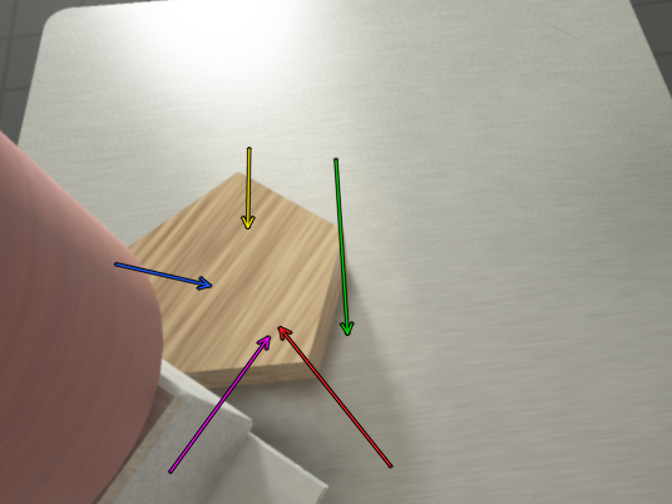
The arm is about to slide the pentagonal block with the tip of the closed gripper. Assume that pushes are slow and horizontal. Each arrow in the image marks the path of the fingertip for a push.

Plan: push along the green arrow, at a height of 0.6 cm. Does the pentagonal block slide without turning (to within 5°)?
No.
